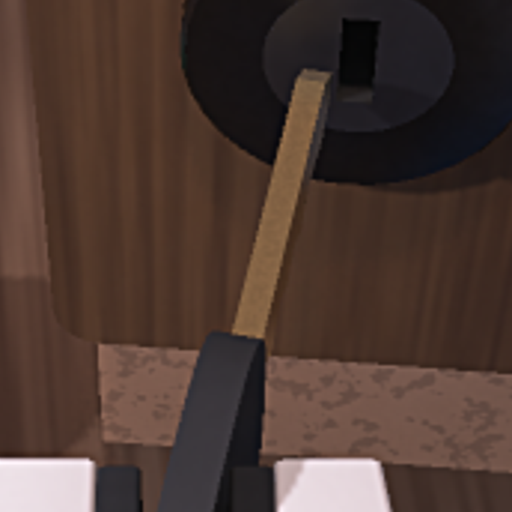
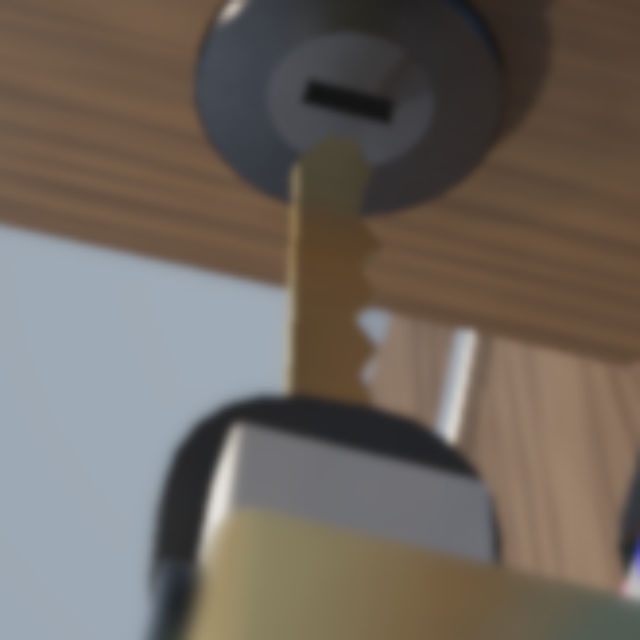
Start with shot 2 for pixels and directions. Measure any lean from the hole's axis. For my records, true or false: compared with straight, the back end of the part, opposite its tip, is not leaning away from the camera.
False
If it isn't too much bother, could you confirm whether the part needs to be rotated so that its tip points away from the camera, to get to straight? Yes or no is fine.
Yes
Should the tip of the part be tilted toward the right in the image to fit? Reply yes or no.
yes
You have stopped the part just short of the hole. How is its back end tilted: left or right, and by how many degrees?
Right, 2°
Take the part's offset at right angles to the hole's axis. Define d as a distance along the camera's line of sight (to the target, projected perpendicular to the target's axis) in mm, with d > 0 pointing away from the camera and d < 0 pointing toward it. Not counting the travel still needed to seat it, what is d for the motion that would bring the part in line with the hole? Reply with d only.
-2.5
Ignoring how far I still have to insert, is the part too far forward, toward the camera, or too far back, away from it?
It's too far back.
